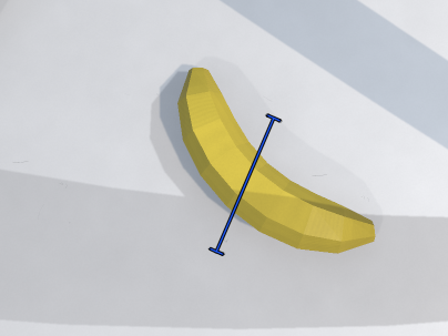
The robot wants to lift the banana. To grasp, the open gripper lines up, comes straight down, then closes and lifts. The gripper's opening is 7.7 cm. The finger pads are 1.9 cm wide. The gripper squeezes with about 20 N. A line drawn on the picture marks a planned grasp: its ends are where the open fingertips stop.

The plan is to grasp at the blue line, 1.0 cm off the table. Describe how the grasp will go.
It's held firmly, and lifts cleanly.
